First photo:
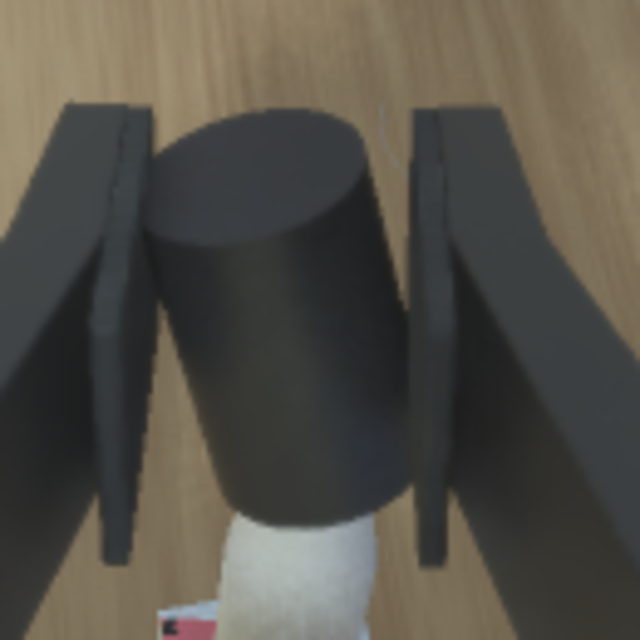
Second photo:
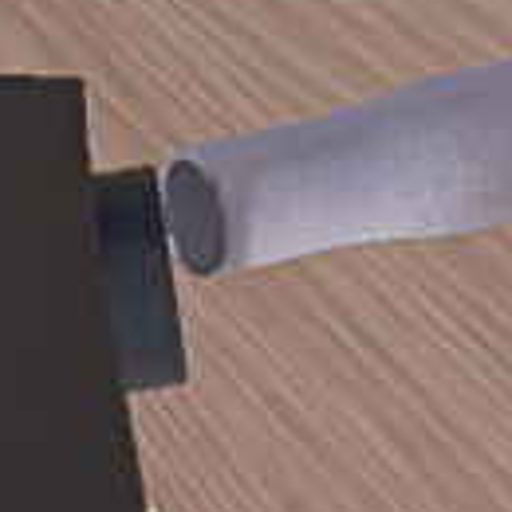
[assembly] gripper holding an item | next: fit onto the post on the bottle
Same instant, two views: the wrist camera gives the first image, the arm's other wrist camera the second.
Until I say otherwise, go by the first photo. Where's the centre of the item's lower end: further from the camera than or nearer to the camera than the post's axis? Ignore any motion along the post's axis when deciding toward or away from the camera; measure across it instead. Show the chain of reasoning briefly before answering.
The first photo: leading end at (325, 455), post at (323, 422)
The second photo: leading end at (171, 274), post at (191, 213)
Let g be the gap along the axis, d the offset away from the first photo's camera, and s the offset to the right in the first photo
s ≈ 0.6 mm
In the first photo it looks -2.6 mm out along the axis: 0.49 g + 0.87 d = -2.6
In the second photo it looks 2.6 mm out along the axis: 0.88 g + 0.27 d - 0.4 s = 2.6
Solving: g = 5.0 mm, d = -5.8 mm
=> nearer
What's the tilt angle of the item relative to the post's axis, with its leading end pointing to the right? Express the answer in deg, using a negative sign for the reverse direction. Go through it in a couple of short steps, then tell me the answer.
Leading end at (325, 455)
20 mm back along its center line: (270, 254)
If it were straight, that would be at (347, 325)
The difference has a component of 89.8 px to the left
At about 13.43 px/mm, that's 89.8 / 13.43 = 6.7 mm
Its rear end leans asin(6.7 / 20) = 20° that way, so its leading end points to the right
=> 20
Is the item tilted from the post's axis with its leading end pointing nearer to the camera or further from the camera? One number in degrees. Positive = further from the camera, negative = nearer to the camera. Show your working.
Leading end at (325, 455)
20 mm back along its center line: (270, 254)
If it were straight, that would be at (347, 325)
The difference has a component of 72.5 px further from the camera
At about 11.37 px/mm, that's 72.5 / 11.37 = 6.4 mm
Its rear end leans asin(6.4 / 20) = 19° that way, so its leading end points nearer to the camera
=> -19
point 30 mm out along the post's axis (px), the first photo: (357, 222)
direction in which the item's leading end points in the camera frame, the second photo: [0.99, -0.15, -0.05]
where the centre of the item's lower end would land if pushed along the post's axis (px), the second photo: (225, 261)
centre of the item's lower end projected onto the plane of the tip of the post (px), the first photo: (320, 483)
